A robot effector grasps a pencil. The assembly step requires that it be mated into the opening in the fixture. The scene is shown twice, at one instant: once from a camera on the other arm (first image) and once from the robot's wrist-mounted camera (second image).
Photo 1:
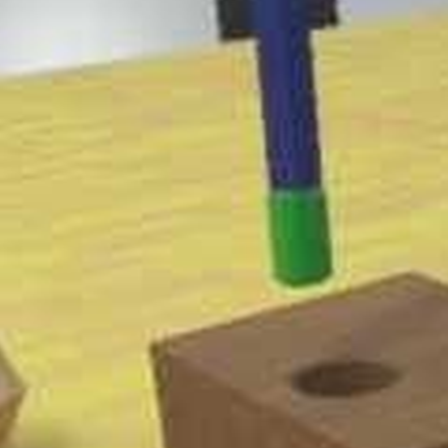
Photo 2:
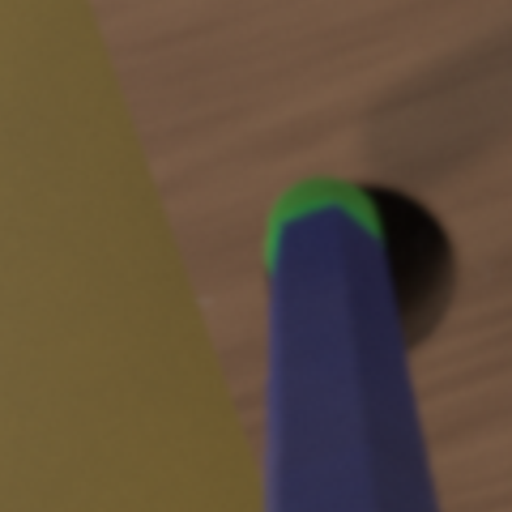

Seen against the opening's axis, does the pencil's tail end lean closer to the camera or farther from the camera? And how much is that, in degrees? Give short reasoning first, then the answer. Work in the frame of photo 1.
If it were straight, the pencil would be seen about 73° from end-on
It's seen about 77° from end-on
Its tail end leans 77 - 73 = 4° farther from the camera, so its leading end points closer to the camera
Answer: 4° farther
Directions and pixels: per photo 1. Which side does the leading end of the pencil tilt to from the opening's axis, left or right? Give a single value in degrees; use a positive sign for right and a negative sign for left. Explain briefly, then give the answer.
Leading end at (303, 281)
30 mm back along its center line: (284, 59)
If it were straight, that would be at (281, 61)
The difference has a component of 3.8 px right
At about 7.67 px/mm, that's 3.8 / 7.67 = 0.5 mm
Its tail end leans asin(0.5 / 30) = 1° that way, so its leading end points left
Answer: -1
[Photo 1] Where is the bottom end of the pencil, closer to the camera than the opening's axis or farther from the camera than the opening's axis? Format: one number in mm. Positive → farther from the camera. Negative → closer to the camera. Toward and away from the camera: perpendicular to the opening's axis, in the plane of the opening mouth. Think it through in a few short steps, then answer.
Photo 1: leading end at (303, 281), opening at (346, 375)
Photo 2: leading end at (323, 229), opening at (365, 276)
Let g be the gap along the axis, d the offset away from photo 1's camera, and s the offset to the right in photo 1
s ≈ -4.6 mm
In photo 1 it looks 13.5 mm out along the axis: 0.93 g + 0.36 d = 13.5
In photo 2 it looks -3.5 mm out along the axis: 0.24 g - 0.95 d + 0.2 s = -3.5
Solving: g = 12.3 mm, d = 5.8 mm
Answer: +5.8
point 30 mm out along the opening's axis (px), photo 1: (326, 161)
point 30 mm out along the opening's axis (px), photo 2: (364, 380)
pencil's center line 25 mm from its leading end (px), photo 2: (328, 289)
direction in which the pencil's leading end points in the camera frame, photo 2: [-0.04, -0.14, 0.99]
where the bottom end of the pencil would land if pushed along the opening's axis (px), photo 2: (325, 195)
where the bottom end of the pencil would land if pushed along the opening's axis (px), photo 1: (312, 363)
